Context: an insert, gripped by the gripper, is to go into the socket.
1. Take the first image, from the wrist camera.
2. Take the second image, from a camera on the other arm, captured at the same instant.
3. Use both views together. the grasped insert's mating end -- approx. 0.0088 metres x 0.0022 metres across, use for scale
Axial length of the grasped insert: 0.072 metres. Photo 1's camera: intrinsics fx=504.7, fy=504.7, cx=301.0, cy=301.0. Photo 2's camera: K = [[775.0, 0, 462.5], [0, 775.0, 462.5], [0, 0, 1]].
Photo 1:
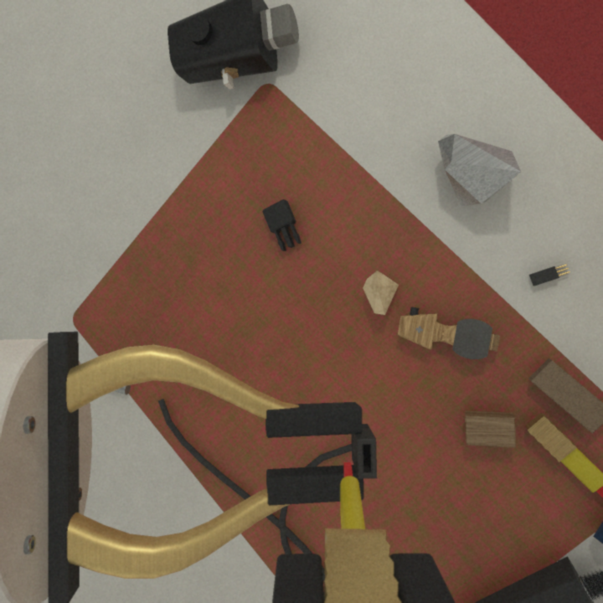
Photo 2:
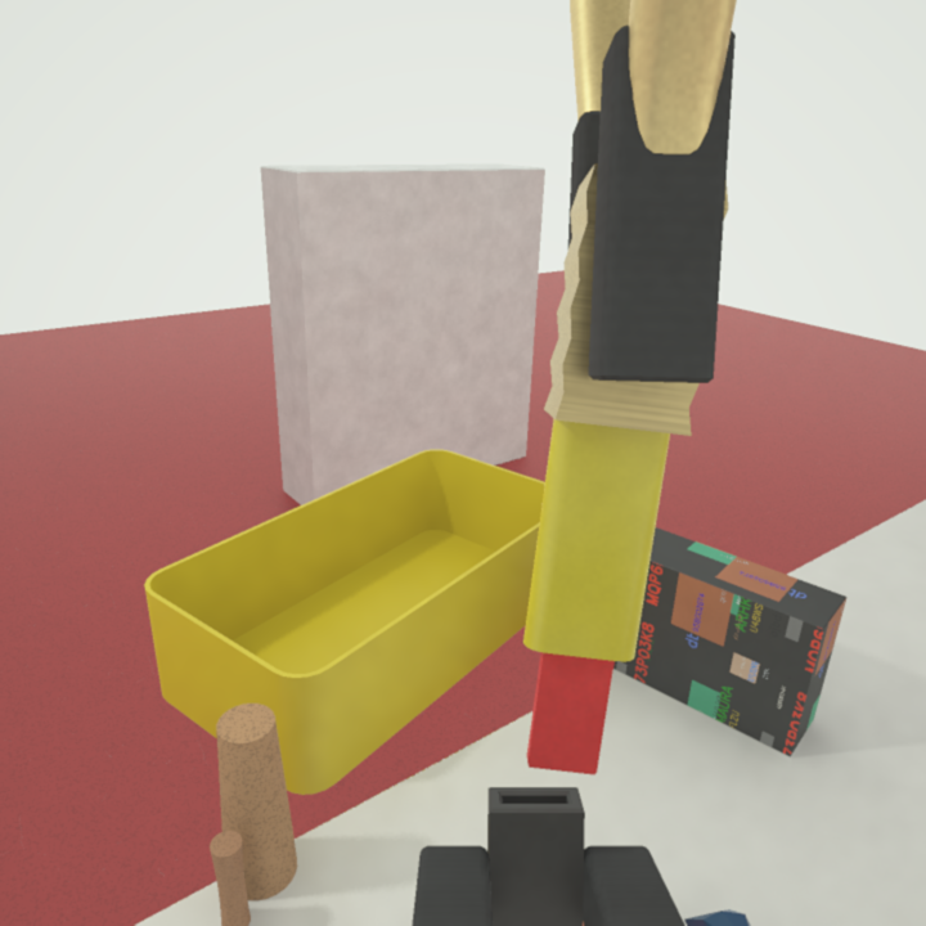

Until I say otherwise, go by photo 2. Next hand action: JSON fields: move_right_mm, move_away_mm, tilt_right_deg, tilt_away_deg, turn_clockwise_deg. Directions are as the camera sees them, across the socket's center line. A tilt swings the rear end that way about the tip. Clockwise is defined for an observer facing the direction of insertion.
{"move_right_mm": -3.4, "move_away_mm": 6.8, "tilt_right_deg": -7, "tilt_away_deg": 2, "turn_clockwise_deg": -1}
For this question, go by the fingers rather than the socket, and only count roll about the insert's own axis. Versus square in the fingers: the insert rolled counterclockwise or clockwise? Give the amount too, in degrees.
counterclockwise, 0.2°
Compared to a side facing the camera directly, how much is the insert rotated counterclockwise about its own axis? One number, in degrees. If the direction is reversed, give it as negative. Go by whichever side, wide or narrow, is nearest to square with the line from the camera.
10.8
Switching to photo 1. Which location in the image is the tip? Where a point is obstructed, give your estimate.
(347, 475)
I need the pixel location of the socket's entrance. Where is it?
(367, 459)
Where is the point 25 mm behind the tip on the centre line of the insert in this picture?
(351, 516)
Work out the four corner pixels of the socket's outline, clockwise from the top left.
(363, 445), (370, 445), (371, 473), (363, 473)
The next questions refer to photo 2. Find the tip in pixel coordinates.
(561, 766)
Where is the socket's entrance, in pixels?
(535, 797)
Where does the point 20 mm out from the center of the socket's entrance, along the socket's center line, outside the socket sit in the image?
(536, 657)
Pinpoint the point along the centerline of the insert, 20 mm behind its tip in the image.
(583, 618)
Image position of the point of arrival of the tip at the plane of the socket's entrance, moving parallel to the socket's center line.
(560, 827)
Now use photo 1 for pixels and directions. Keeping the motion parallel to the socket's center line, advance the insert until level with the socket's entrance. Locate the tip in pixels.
(345, 467)
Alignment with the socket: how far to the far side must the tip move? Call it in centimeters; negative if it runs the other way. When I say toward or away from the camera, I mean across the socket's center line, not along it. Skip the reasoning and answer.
-0.03
